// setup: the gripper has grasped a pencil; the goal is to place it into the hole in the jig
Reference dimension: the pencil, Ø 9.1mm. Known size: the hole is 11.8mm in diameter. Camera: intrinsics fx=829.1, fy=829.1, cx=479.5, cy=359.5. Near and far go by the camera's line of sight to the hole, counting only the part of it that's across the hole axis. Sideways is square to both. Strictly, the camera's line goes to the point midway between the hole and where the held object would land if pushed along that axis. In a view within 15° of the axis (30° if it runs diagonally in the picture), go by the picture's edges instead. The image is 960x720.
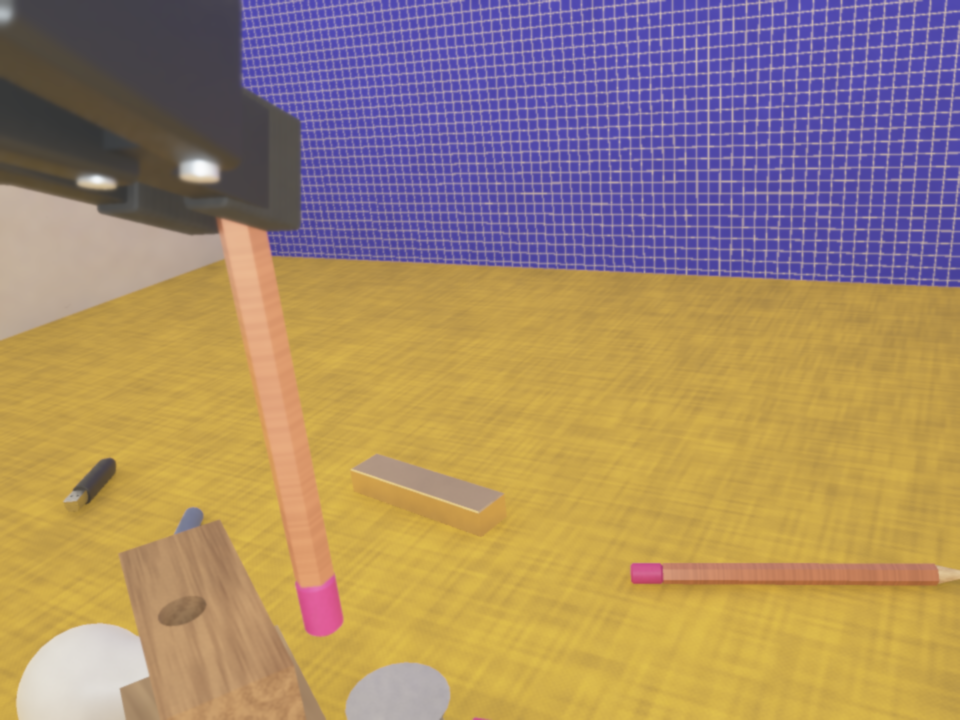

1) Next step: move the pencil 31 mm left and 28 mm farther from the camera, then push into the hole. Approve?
Yes. It's already straight, so go ahead.
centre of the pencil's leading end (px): [324, 626]
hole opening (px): [182, 610]
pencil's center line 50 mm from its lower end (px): [284, 433]
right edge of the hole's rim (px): [206, 603]
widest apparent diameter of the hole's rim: 51 px
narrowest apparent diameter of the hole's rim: 26 px
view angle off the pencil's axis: 53.1°
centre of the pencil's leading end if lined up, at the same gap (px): [179, 601]
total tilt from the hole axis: 0.2°
